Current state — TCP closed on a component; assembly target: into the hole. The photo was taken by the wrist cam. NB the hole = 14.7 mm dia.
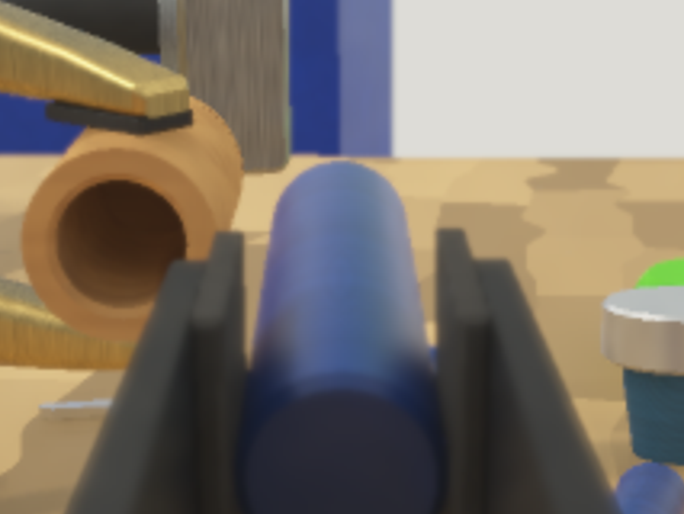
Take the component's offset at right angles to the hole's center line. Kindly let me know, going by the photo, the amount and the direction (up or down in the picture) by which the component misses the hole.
Up, 3.5 mm

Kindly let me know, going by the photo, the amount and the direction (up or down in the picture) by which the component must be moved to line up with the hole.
Down, 3.5 mm

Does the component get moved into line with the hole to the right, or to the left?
left

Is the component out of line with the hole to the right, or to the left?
right

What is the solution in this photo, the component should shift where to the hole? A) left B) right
A
